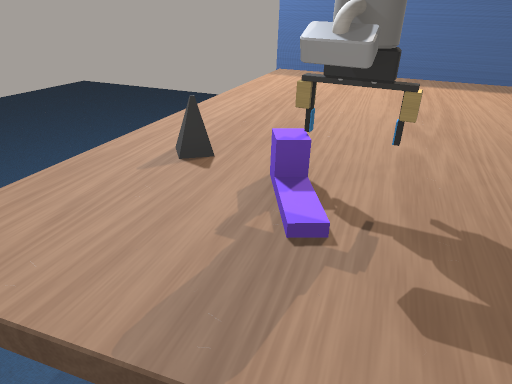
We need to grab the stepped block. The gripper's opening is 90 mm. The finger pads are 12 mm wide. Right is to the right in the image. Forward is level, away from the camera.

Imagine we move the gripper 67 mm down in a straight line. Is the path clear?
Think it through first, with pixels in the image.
Path of the gripper's tip: (350, 137) to (342, 191)
Height above the table: 64 mm to -4 mm
After 4 mm, a finger hits the stepped block at (308, 135).
Answer: No
